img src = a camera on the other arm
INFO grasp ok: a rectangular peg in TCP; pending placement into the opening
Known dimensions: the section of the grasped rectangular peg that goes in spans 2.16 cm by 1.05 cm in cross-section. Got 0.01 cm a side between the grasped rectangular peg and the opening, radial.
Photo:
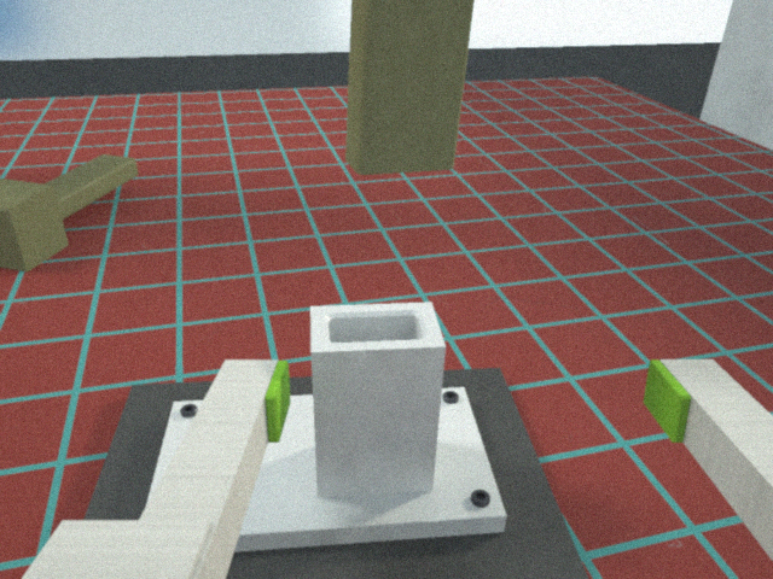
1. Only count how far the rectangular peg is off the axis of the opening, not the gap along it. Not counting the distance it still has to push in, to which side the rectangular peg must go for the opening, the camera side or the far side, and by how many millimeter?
To the camera side, 4.9 mm.
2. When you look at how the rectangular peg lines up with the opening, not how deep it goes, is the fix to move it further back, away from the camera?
No
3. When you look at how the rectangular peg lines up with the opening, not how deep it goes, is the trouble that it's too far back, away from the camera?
Yes
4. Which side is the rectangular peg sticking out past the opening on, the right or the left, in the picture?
right
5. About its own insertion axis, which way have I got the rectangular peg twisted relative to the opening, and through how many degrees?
Counterclockwise, through 14 degrees.
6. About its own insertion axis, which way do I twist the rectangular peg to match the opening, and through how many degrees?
Clockwise, through 14 degrees.
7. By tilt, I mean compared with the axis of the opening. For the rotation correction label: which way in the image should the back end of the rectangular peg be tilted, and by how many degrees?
Left, 2°
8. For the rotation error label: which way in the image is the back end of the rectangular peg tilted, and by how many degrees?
Right, 2°
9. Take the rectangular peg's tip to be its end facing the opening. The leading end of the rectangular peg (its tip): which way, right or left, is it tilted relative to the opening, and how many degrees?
Left, 2°
